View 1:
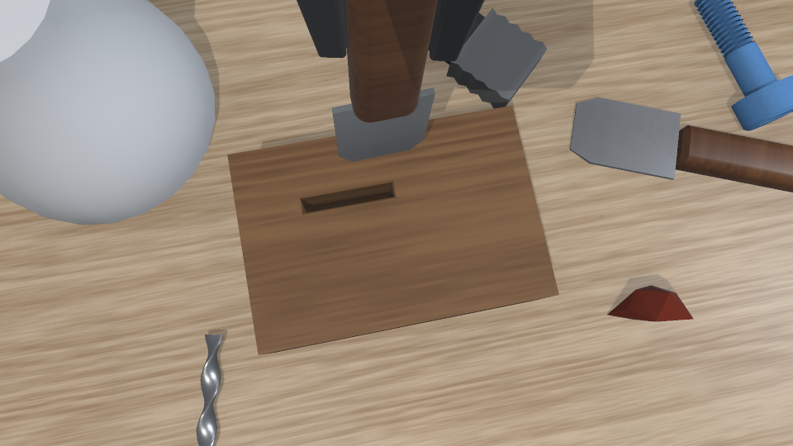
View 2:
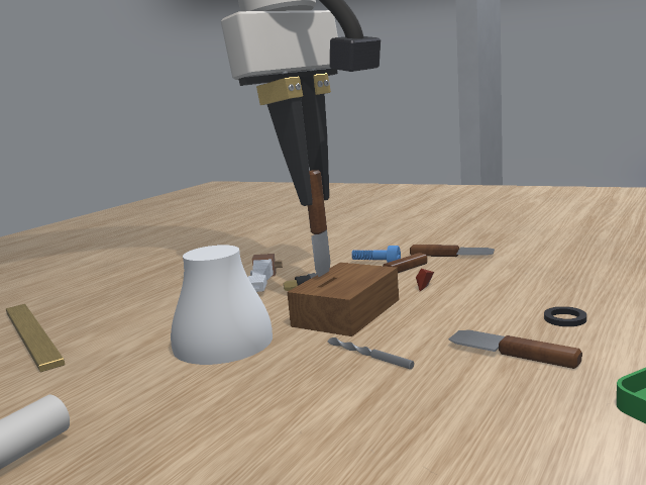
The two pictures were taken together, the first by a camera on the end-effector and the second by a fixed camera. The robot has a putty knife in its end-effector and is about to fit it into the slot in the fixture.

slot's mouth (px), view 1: (347, 197)
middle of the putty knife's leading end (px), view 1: (380, 154)
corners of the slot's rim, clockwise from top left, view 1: (300, 198), (391, 181), (394, 196), (302, 213)
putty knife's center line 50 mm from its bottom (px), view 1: (384, 82)
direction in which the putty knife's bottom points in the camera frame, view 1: [-0.04, 0.22, 0.97]
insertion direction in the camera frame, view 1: [-0.05, 0.19, 0.98]
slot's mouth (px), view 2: (327, 282)
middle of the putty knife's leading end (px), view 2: (323, 274)
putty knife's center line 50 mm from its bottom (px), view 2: (317, 222)
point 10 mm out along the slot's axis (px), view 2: (326, 271)
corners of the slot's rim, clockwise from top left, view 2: (316, 286), (333, 277), (337, 277), (321, 287)
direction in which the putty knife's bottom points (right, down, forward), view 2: [0.11, 0.97, 0.23]
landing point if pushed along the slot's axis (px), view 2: (324, 276)
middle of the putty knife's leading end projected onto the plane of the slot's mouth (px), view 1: (380, 157)
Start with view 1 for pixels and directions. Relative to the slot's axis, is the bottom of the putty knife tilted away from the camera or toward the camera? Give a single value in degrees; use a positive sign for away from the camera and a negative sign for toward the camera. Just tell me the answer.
-2
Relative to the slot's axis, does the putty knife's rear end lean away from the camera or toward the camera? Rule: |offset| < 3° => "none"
none
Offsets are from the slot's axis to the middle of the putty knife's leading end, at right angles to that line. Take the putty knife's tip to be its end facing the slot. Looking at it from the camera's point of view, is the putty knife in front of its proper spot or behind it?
behind
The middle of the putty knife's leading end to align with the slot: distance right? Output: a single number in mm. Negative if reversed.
-10.6
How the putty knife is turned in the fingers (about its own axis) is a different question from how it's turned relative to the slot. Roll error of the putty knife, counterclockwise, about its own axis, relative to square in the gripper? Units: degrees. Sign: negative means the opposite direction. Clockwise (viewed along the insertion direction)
14
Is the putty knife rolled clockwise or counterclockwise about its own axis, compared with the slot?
counterclockwise
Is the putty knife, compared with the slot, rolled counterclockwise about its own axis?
yes
